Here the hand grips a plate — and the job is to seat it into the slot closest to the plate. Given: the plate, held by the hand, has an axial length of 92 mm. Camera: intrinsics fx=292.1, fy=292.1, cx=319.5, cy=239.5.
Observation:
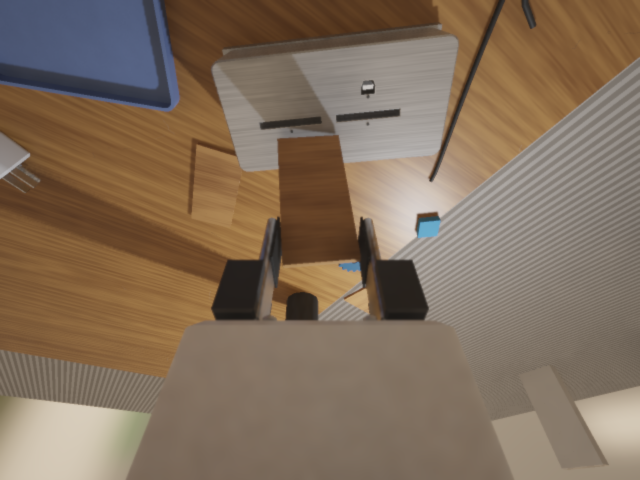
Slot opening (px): [290, 123]
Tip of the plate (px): [308, 138]
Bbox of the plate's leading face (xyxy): [277, 134, 338, 142]
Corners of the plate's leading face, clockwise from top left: [277, 138], [338, 134], [338, 139], [277, 142]
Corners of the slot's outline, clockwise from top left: [258, 122], [321, 116], [321, 123], [260, 129]
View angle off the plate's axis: 42.6 degrees
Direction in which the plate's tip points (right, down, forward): [-0.10, -0.88, 0.47]
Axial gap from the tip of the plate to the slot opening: 4.6 mm
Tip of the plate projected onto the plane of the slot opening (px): [308, 136]
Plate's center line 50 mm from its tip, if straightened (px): [305, 174]
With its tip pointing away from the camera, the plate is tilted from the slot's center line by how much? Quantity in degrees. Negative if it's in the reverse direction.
-19.6
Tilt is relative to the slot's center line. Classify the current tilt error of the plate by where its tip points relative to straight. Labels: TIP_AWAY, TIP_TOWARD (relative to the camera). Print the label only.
TIP_TOWARD
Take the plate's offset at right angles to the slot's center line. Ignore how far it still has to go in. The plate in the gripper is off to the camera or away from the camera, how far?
Away from the camera, 6.4 mm.
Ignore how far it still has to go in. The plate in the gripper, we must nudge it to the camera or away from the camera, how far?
To the camera, 6.4 mm.
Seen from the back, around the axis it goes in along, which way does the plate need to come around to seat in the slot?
Counterclockwise
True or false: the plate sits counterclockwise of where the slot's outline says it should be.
False.
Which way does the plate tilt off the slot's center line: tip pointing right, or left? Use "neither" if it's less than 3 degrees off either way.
Left
